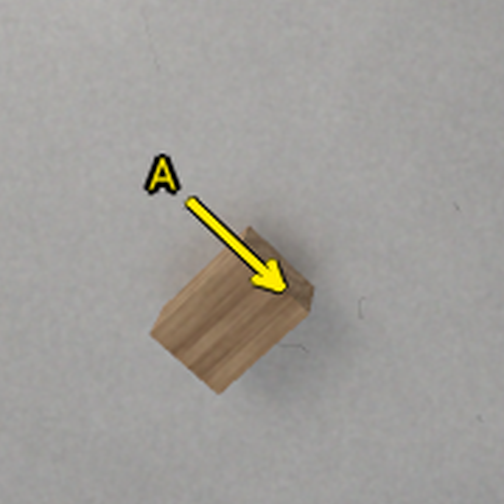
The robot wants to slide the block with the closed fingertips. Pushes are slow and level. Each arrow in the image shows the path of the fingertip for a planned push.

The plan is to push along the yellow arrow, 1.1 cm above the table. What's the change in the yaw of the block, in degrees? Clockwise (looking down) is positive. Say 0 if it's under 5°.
53
